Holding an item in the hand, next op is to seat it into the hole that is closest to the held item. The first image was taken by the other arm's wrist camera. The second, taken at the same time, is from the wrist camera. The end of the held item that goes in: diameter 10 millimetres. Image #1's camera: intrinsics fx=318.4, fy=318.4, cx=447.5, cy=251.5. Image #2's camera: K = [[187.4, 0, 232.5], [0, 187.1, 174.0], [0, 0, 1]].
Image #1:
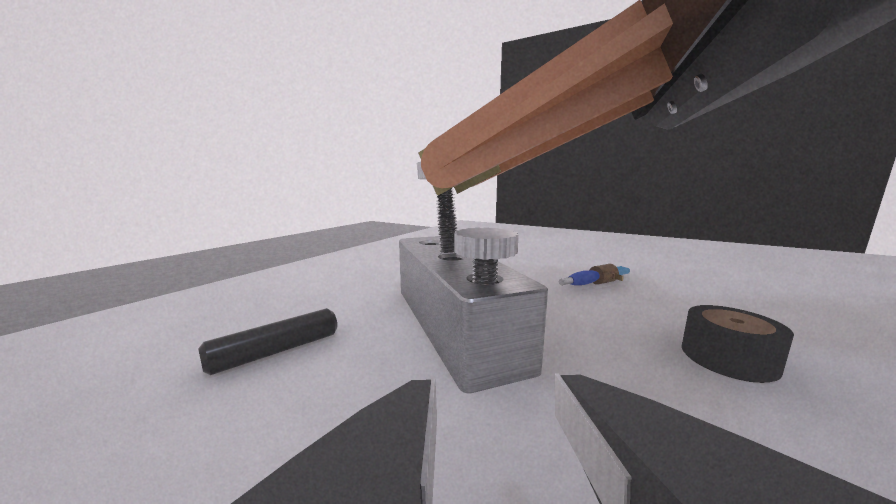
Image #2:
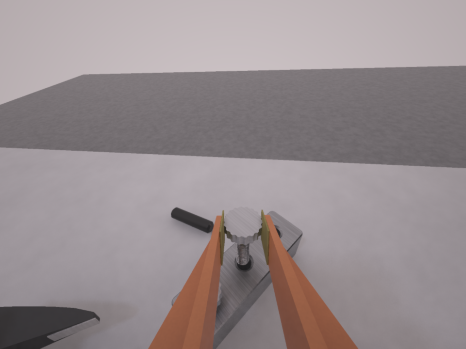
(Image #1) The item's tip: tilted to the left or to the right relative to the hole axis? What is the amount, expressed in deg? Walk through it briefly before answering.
Tip at (449, 252)
20 mm back along its center line: (446, 211)
If it were straight, that would be at (449, 211)
The difference has a component of 3.2 px to the left
At about 2.1 px/mm, that's 3.2 / 2.1 = 1.5 mm
Its rear end leans asin(1.5 / 20) = 4° that way, so its tip points to the right
=> 4° right

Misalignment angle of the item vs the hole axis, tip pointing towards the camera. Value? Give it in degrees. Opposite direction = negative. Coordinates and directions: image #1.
+3

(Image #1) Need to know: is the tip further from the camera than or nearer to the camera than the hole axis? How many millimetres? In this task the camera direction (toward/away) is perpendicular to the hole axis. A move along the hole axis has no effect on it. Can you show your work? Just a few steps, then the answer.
Image #1: tip at (449, 252), hole at (452, 256)
Image #2: tip at (242, 259), hole at (244, 261)
Let g be the gap along the axis, d the offset away from image #1's camera, and s the offset to the right in image #1
s ≈ -1.4 mm
In image #1 it looks 2.0 mm out along the axis: 0.97 g + 0.25 d = 2.0
In image #2 it looks -1.1 mm across the axis (right is positive): 0.92 d + 0.39 s = -1.1
Solving: g = 2.2 mm, d = -0.6 mm
=> 0.6 mm nearer

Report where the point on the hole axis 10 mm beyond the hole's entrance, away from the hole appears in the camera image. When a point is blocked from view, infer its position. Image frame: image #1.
(452, 236)

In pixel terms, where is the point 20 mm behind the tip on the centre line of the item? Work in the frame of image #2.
(242, 243)

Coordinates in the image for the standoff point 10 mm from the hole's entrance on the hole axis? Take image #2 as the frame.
(243, 255)

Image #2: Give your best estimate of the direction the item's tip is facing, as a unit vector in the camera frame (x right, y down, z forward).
[0.03, 0.81, 0.59]

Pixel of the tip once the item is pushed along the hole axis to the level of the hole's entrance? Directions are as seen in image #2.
(242, 260)

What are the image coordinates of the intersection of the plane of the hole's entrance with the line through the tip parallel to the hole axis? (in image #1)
(449, 256)
